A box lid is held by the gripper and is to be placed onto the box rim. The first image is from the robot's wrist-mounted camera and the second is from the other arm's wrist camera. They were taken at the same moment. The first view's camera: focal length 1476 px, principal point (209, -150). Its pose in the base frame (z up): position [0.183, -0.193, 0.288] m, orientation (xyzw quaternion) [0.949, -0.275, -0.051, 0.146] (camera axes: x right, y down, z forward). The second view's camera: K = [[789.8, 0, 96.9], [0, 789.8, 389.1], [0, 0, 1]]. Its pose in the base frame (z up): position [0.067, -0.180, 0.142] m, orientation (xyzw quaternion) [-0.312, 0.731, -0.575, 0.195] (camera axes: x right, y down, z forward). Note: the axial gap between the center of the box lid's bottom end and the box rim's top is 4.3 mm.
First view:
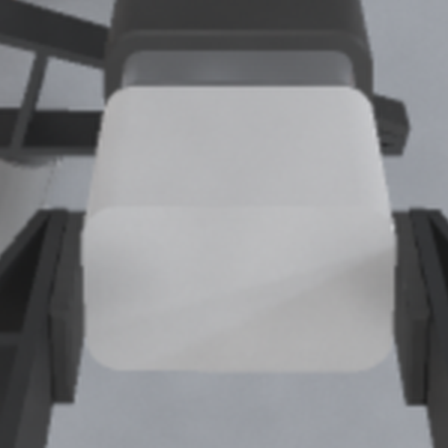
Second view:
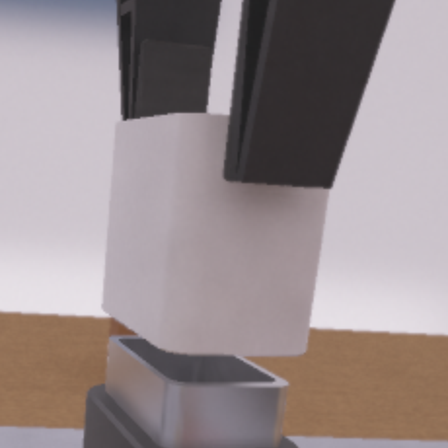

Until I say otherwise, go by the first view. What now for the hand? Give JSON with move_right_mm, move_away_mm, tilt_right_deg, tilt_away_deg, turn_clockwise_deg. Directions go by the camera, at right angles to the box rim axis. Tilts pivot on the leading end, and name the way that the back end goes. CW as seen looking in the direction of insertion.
{"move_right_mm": 0.0, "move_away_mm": 0.0, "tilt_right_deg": 0, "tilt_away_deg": 0, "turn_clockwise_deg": 0}
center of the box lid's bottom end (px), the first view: (238, 159)
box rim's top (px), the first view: (238, 142)
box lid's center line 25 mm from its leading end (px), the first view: (238, 272)
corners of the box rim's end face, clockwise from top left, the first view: (118, 80), (357, 80), (354, 202), (122, 202)
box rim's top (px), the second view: (191, 358)
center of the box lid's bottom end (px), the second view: (194, 329)
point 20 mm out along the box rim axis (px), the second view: (206, 219)
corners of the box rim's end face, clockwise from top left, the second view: (105, 335), (206, 337), (296, 386), (170, 386)
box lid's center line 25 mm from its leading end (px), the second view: (213, 150)
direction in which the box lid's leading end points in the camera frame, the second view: [-0.07, 0.96, 0.26]
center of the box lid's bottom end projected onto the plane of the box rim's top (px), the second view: (191, 358)
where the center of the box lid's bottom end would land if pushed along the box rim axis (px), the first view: (238, 142)

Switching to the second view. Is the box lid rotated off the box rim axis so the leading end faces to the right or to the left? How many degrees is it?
0°
